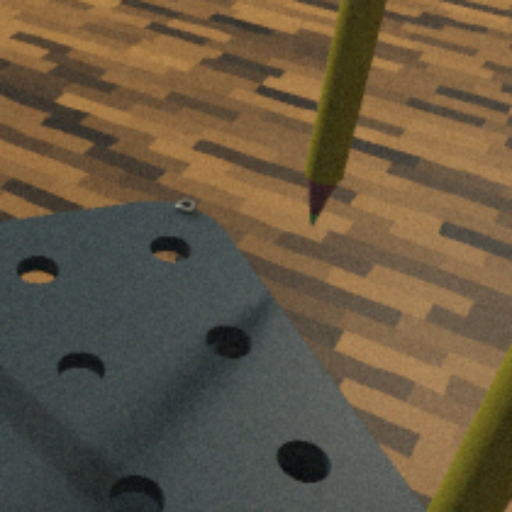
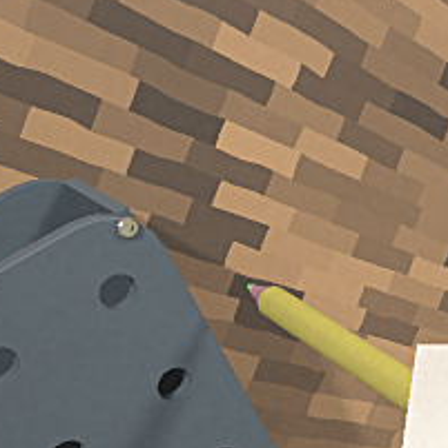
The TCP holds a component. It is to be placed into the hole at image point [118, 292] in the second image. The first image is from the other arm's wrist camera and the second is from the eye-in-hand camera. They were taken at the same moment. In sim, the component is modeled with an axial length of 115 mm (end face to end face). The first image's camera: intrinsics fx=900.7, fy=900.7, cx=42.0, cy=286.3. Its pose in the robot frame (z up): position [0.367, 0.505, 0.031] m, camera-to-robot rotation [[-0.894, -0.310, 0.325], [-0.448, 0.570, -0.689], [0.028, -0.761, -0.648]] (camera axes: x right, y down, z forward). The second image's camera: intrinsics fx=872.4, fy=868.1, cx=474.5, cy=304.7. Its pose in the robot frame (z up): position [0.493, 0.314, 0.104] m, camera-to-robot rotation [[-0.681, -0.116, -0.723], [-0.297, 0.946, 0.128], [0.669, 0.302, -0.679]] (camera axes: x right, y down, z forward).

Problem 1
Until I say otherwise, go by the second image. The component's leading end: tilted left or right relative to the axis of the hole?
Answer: right
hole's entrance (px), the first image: (170, 248)
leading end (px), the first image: (312, 224)
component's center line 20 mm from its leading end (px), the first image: (332, 136)
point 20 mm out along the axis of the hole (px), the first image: (183, 166)
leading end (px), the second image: (248, 285)
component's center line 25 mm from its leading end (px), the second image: (301, 320)
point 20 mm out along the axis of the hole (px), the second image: (156, 320)
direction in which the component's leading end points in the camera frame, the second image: [-0.64, -0.32, 0.70]
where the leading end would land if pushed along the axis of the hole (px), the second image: (228, 274)
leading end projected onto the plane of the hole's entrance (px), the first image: (301, 264)
